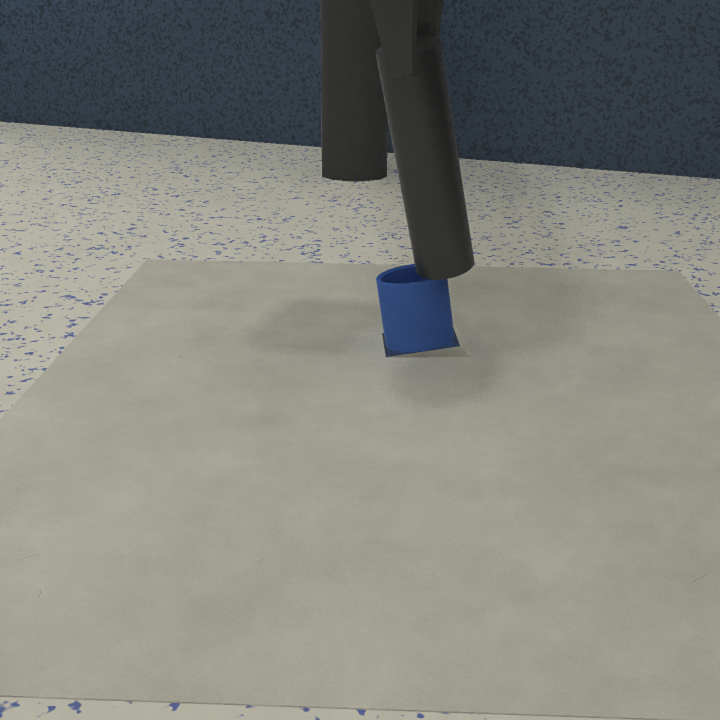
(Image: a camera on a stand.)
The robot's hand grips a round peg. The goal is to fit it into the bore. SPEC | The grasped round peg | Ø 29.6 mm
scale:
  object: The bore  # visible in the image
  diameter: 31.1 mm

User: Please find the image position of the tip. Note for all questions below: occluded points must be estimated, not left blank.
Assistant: (445,266)
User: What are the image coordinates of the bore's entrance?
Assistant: (411,273)
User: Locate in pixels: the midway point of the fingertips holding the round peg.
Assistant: (413,78)
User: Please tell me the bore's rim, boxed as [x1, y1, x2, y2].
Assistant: [380, 264, 441, 282]
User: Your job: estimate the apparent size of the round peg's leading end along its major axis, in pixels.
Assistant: 59 px
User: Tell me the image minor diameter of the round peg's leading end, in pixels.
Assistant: 25 px
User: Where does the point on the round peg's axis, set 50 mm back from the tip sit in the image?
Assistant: (429,172)
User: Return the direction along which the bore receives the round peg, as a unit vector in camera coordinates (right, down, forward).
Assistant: [0.14, 0.93, 0.35]
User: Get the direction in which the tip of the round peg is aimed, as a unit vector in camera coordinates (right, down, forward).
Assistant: [0.19, 0.85, 0.49]
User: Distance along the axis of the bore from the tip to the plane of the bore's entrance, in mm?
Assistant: 3 mm
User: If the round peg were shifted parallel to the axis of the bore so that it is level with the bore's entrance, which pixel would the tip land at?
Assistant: (445,271)
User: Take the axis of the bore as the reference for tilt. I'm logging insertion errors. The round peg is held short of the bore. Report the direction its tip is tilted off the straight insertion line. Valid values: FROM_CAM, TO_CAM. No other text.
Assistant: FROM_CAM
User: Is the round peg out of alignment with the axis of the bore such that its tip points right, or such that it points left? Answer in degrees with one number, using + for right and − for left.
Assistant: +3
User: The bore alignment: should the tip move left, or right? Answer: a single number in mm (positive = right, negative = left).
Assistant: -17
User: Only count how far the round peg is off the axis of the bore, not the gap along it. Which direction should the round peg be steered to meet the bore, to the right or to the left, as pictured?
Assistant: It should be steered to the left.
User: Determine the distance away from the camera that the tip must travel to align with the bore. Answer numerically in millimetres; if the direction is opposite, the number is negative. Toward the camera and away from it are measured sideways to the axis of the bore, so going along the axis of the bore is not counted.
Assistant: +4
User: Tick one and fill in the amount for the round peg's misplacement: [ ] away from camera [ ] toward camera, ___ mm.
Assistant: Toward camera, 4 mm
